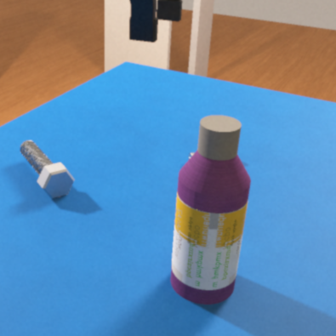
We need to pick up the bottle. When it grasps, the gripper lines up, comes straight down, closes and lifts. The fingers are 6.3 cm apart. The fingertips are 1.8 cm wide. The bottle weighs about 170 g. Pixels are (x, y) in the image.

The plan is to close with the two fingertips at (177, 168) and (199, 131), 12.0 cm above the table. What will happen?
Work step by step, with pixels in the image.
Way in: clear.
The fingers overlap it by 2.3 cm from their tips.
They only catch its edge, so the first finger pushes it aside.
Answer: A finger catches its edge, and pushes it aside.
